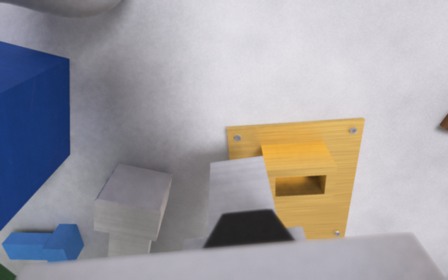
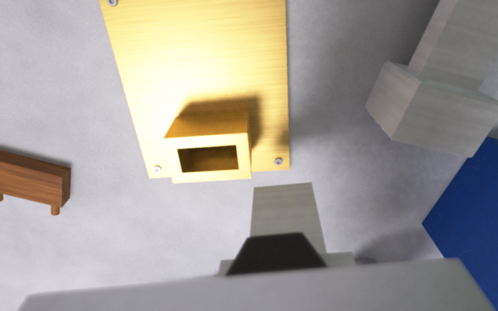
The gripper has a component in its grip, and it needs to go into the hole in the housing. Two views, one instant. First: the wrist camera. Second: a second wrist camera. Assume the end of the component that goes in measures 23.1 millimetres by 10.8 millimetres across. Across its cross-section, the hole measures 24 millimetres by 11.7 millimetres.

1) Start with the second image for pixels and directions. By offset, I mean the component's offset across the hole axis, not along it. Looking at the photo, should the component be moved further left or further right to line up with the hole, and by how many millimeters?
Further left, 31.3 mm
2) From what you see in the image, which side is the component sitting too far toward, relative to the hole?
The right
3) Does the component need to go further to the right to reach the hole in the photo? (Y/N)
N
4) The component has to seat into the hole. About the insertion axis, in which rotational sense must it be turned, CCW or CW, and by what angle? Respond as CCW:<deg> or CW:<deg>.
CW:4
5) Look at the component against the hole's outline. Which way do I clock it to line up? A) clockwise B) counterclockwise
A
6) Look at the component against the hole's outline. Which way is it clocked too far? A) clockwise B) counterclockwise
B
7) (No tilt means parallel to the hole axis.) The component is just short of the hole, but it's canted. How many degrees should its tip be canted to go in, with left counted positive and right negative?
+2°
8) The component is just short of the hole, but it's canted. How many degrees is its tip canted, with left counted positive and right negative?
-2°
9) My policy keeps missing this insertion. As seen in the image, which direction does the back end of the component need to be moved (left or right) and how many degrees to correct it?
Right, 2 degrees
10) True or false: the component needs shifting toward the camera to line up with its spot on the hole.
True
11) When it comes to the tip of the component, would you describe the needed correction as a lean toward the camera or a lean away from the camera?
Toward
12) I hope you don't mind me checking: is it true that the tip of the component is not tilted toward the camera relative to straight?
Yes
